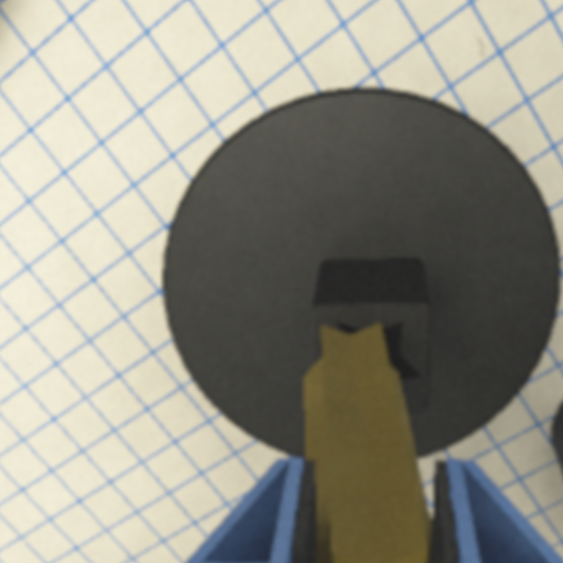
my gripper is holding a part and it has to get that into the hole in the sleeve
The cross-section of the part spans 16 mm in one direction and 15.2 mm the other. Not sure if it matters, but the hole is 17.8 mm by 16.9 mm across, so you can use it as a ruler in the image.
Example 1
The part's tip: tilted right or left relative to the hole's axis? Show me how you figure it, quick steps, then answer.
Tip at (351, 360)
50 mm back along its center line: (370, 528)
If it were straight, that would be at (341, 527)
The difference has a component of 29.6 px right
At about 8.35 px/mm, that's 29.6 / 8.35 = 3.5 mm
Its rear end leans asin(3.5 / 50) = 4° that way, so its tip points left
Answer: Left
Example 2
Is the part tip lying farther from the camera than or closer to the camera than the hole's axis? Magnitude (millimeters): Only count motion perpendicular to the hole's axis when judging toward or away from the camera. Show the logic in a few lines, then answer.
Tip at (351, 360), hole at (370, 361)
Gap along the axis ≈ 2.7 mm
Pushed straight in, it lands at (351, 354)
Its miss has a component of 6.8 px closer to the camera
Scale that way ≈ 5.3 px/mm
Offset = 6.8 / 5.3 = 1.3 mm
Answer: 1.3 mm closer
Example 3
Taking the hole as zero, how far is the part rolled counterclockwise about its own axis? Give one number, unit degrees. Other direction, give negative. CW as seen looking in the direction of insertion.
0
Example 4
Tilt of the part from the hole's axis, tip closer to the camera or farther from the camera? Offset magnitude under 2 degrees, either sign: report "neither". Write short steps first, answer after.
If it were straight, the part would be seen about 24° from end-on
It's seen about 24° from end-on
Its rear end leans 24 - 24 = 0°
Answer: neither
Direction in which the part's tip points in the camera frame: [0.03, -0.46, 0.89]
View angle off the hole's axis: 24 degrees
